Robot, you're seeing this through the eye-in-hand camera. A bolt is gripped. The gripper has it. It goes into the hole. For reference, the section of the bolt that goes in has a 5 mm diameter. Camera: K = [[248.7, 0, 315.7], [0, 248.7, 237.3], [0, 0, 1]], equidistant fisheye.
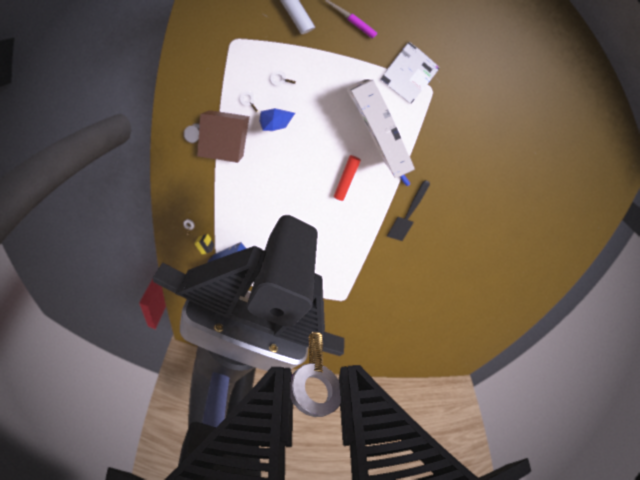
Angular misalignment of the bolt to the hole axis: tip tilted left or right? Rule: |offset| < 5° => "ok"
ok
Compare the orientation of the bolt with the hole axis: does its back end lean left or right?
right
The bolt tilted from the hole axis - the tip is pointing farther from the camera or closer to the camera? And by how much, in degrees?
farther, 2°
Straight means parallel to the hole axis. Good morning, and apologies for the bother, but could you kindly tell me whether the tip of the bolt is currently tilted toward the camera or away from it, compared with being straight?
Away
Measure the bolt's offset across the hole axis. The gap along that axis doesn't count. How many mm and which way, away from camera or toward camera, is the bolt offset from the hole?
5 mm toward the camera.
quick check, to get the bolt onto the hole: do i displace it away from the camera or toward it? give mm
away from the camera, 5 mm
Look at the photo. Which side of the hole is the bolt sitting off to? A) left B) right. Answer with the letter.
B
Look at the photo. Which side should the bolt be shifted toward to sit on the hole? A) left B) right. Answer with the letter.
A
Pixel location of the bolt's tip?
(315, 335)
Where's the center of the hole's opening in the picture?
(277, 312)
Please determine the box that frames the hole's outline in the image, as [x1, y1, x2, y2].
[270, 308, 284, 316]
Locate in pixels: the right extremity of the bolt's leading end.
(321, 336)
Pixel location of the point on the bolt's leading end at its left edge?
(308, 335)
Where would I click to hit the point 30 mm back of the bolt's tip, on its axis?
(317, 413)
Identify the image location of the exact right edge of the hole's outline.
(284, 313)
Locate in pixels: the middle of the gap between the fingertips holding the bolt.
(315, 374)
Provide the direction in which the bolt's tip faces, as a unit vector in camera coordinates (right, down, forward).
[-0.02, -0.57, 0.82]
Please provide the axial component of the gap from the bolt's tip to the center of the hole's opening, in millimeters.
12 mm
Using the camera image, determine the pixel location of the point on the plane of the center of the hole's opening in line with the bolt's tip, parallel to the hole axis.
(316, 311)
